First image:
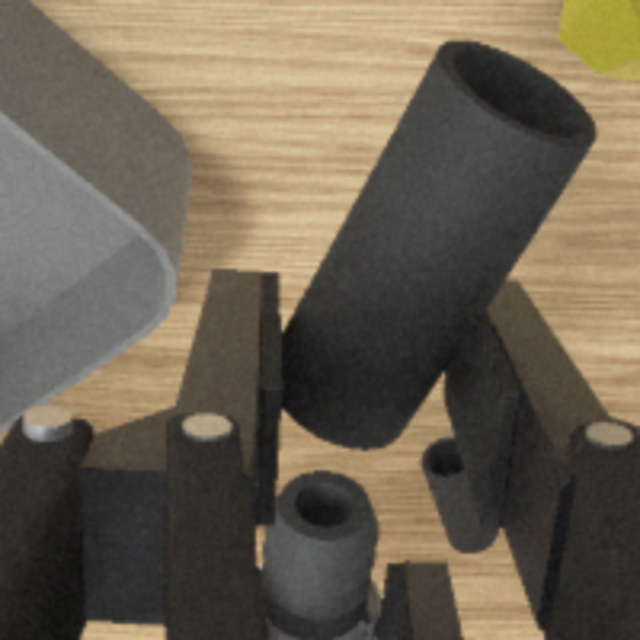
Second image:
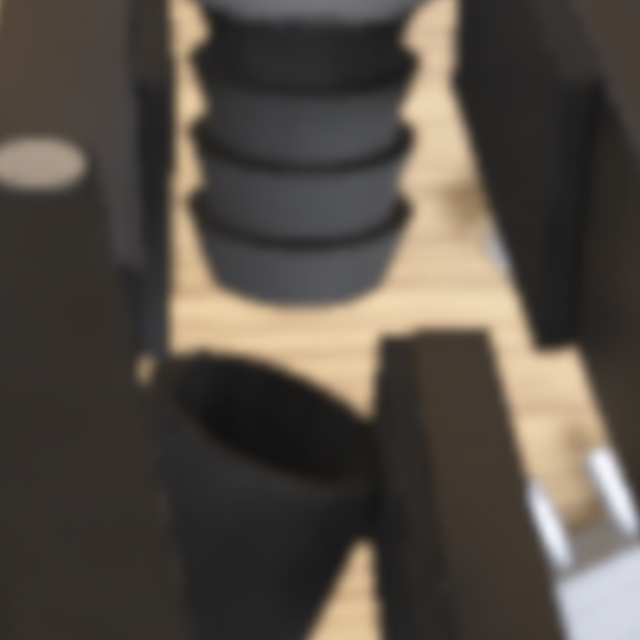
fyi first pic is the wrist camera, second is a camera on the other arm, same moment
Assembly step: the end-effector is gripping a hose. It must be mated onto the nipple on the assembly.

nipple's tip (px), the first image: [324, 504]
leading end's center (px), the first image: [336, 393]
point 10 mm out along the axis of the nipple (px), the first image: [330, 456]
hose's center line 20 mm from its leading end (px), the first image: [403, 284]
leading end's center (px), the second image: [274, 418]
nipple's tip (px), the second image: [296, 273]
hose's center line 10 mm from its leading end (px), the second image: [225, 521]
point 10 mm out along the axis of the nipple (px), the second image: [291, 395]
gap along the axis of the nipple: 15.4 mm
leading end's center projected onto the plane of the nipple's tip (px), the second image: [281, 236]
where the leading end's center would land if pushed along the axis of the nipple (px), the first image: [327, 469]

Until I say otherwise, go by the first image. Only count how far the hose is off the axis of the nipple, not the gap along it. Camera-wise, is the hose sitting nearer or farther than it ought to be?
farther

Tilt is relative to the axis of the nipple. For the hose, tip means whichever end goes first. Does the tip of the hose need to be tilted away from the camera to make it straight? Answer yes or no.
yes

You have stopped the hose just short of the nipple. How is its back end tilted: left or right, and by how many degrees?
Right, 20.1°

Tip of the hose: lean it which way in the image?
Right
